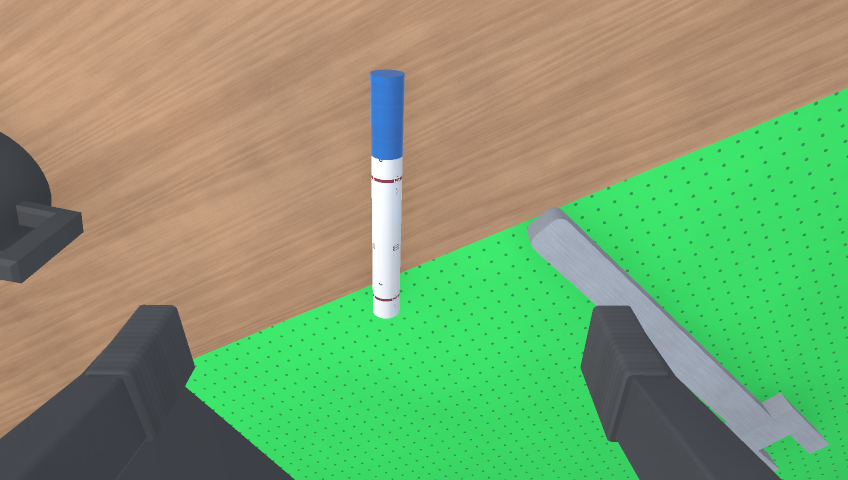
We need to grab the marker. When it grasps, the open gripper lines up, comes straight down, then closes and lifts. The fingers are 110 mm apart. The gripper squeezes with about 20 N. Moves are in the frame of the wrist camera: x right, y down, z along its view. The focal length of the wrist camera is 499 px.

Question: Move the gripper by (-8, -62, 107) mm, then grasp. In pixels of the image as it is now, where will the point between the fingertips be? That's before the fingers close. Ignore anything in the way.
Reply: (386, 169)

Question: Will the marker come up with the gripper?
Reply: No.

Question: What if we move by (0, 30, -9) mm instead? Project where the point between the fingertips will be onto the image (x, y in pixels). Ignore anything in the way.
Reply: (384, 462)

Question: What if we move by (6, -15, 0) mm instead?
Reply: (410, 284)

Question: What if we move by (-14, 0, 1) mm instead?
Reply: (337, 337)

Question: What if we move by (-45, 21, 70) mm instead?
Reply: (291, 356)

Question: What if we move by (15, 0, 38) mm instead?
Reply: (438, 316)

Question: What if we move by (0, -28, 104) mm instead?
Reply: (402, 237)

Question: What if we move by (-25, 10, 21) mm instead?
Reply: (312, 357)
